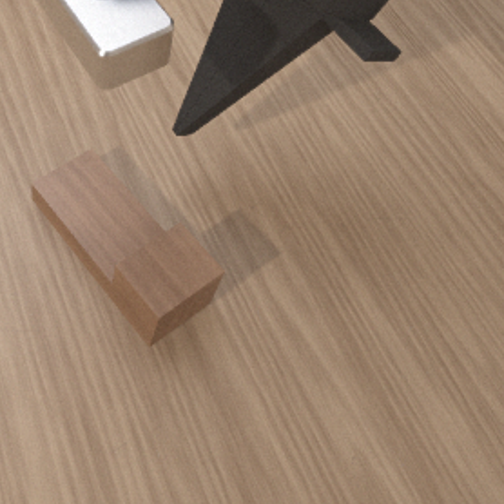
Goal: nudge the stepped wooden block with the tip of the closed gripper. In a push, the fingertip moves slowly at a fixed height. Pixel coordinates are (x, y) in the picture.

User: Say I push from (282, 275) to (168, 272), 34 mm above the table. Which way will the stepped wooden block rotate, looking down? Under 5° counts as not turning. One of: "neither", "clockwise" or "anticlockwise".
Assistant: clockwise
